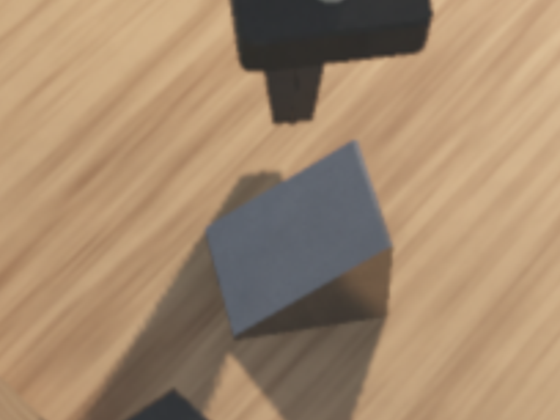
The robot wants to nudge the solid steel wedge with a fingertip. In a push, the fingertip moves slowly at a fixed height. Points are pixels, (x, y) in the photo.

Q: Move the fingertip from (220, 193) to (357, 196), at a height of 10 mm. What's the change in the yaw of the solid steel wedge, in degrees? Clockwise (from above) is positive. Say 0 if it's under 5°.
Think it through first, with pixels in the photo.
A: In the photo, it goes mostly right.
The center of mass is at (317, 247). Projected to the push's height, it's at (317, 253).
The push's line passes above the center of mass.
Pushing right, above the center of mass, turns it clockwise.
Answer: 11
